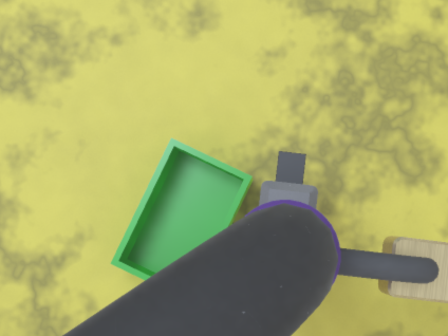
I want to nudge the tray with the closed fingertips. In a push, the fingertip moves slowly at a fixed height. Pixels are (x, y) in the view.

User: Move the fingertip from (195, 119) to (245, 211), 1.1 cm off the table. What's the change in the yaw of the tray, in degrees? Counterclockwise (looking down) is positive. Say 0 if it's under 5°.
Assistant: -29
